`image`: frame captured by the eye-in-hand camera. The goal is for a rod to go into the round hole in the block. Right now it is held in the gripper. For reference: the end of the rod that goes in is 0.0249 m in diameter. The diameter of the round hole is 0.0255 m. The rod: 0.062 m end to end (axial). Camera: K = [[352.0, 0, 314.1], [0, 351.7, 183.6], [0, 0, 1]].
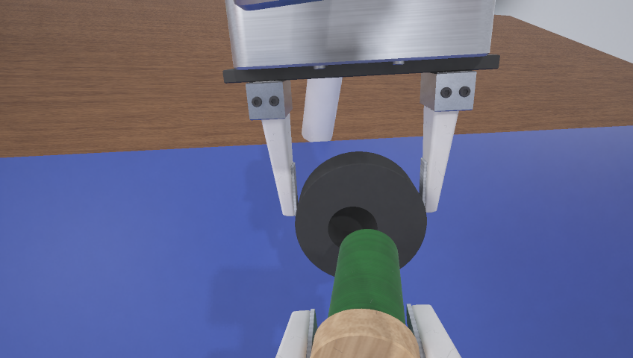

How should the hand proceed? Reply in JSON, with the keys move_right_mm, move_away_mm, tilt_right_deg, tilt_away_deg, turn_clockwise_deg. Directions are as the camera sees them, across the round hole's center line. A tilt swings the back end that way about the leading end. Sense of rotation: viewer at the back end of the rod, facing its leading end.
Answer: {"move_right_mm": -5.8, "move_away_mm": 3.5, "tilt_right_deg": 6, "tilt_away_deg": -1, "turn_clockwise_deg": 0}
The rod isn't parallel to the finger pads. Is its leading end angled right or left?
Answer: Right
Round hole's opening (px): (352, 229)
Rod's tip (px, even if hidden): (368, 251)
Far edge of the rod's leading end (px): (371, 272)
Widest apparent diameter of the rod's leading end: 49 px
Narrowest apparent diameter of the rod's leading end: 41 px
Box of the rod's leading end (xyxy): [344, 230, 392, 272]
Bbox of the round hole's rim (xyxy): [328, 206, 377, 250]
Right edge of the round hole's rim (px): (377, 226)
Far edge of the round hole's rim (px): (355, 250)
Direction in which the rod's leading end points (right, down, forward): [0.16, -0.38, 0.91]
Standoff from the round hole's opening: 29.5 mm
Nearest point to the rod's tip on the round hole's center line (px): (355, 260)
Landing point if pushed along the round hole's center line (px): (363, 221)
